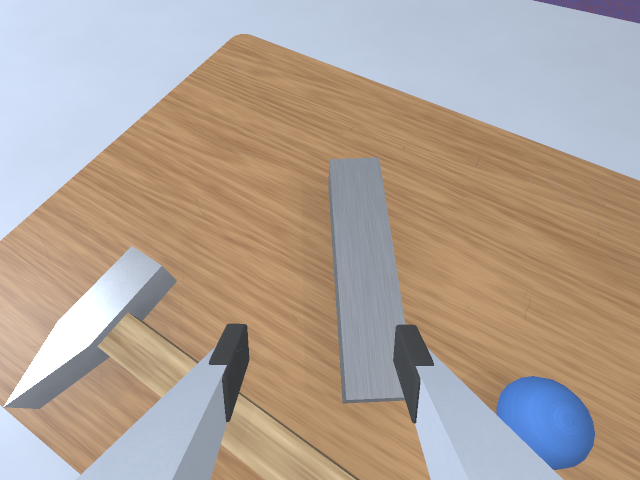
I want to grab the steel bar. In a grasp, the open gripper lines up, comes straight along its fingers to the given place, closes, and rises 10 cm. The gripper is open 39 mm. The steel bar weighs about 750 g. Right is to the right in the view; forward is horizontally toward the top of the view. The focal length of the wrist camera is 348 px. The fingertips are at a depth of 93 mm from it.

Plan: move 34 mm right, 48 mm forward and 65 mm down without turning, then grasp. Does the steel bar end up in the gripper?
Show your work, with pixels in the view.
Open fingertips: (349, 270) and (428, 271)
Their height above the table: 20 mm
Way in: a finger hits the steel bar at (350, 296).
Answer: No.

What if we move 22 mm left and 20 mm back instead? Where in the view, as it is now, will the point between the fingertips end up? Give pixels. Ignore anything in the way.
(229, 425)

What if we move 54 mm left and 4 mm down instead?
(127, 345)

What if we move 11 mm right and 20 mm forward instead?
(359, 273)
